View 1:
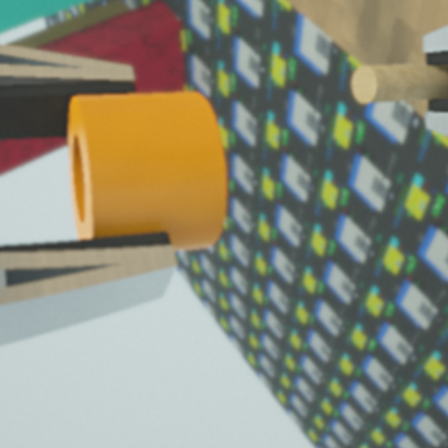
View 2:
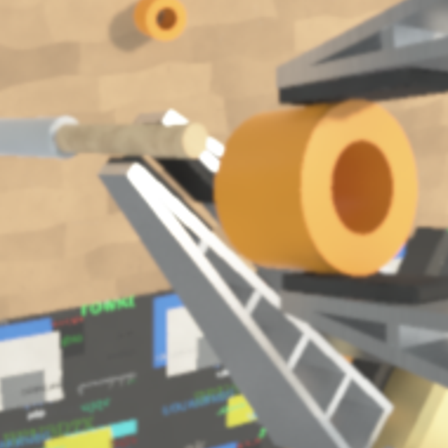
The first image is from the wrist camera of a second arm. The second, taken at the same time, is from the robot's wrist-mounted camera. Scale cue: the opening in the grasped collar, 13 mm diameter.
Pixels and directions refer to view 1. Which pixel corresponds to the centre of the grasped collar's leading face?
x=200, y=169
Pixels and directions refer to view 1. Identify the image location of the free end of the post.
x=364, y=84
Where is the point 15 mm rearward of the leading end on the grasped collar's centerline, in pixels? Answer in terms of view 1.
x=102, y=177
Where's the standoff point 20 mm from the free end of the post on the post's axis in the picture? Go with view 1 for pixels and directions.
x=264, y=87
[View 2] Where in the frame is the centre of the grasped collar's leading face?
x=274, y=189
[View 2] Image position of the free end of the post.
x=196, y=140
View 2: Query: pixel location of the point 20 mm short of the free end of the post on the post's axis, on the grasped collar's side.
x=275, y=142
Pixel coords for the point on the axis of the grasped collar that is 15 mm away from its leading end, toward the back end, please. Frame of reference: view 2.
x=345, y=187
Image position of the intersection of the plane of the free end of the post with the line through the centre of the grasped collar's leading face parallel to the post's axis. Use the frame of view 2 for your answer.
x=151, y=179
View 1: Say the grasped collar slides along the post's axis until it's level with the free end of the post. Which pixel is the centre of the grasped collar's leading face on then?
x=352, y=154
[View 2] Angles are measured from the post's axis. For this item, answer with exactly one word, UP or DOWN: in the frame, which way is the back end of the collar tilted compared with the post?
UP
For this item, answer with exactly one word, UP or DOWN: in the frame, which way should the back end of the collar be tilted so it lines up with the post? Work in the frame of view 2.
DOWN
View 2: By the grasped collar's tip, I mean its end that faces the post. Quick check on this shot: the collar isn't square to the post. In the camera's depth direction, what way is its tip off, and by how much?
Away from the camera, 7°
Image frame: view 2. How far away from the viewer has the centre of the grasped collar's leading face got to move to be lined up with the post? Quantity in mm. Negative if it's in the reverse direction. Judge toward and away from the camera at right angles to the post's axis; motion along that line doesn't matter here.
10
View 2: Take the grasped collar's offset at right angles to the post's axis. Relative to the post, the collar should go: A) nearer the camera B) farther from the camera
B
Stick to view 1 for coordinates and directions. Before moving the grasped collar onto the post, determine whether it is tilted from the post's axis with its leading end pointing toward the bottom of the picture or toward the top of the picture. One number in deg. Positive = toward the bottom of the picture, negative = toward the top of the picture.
0
